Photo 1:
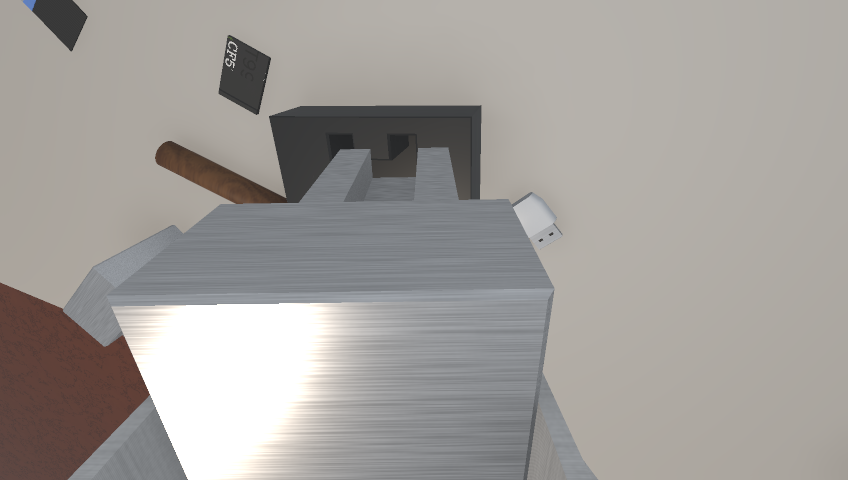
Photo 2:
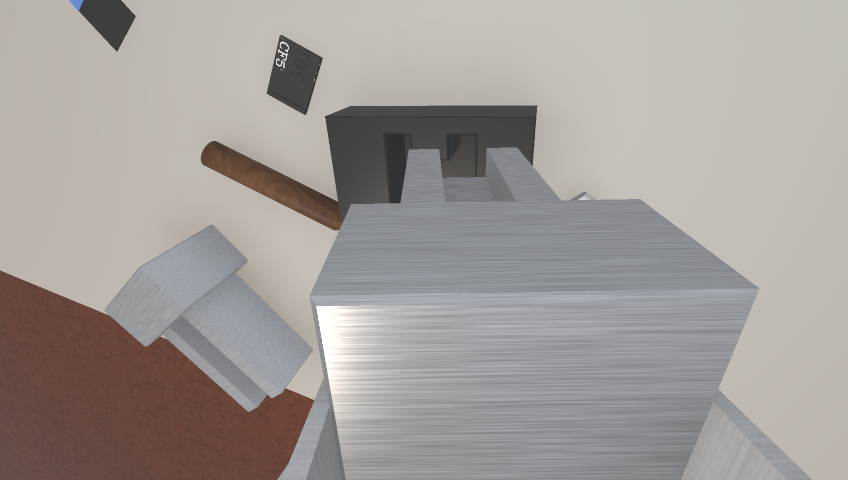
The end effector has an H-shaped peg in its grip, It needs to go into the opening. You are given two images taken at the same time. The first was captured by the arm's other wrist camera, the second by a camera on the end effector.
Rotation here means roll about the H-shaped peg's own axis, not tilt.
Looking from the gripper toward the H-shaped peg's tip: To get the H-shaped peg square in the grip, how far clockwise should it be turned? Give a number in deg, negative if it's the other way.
0
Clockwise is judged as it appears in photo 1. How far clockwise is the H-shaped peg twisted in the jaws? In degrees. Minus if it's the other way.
0
